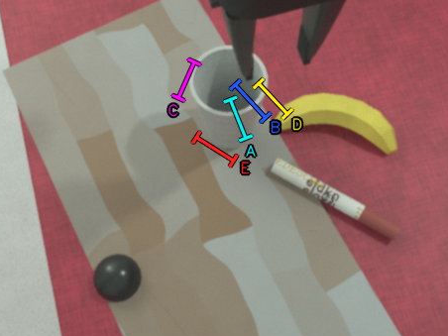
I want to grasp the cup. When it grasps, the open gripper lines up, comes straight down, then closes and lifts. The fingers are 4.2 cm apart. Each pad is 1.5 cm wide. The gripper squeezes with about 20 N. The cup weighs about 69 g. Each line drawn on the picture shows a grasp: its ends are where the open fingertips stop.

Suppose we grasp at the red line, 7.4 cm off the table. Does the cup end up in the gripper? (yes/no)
no
